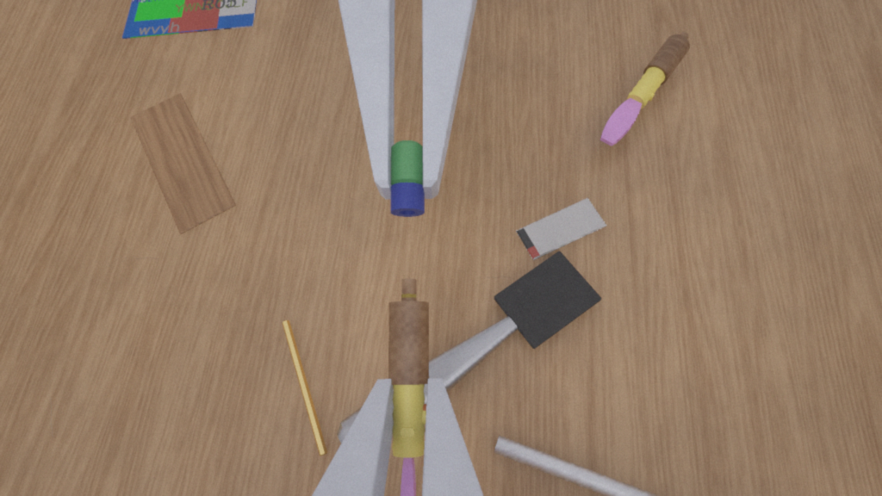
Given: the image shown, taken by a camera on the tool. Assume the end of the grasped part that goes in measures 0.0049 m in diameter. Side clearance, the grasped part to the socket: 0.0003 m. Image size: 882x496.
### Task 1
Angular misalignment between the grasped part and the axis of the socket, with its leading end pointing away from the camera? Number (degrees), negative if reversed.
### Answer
0
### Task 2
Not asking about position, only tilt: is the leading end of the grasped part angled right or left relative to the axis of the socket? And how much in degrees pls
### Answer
0°
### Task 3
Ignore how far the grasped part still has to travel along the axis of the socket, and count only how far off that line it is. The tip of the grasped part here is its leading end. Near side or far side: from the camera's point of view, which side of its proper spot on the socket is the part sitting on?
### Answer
Far side
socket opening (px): (407, 212)
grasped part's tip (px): (409, 279)
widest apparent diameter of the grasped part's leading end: 15 px
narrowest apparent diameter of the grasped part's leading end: 2 px
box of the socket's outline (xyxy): [399, 210, 415, 214]
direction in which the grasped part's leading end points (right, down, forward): [-0.01, -0.98, 0.19]
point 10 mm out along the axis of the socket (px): (407, 241)
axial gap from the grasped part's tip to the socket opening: 22.1 mm
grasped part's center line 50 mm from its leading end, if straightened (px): (408, 436)
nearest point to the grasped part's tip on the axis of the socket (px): (407, 278)
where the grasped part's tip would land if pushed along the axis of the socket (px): (409, 215)
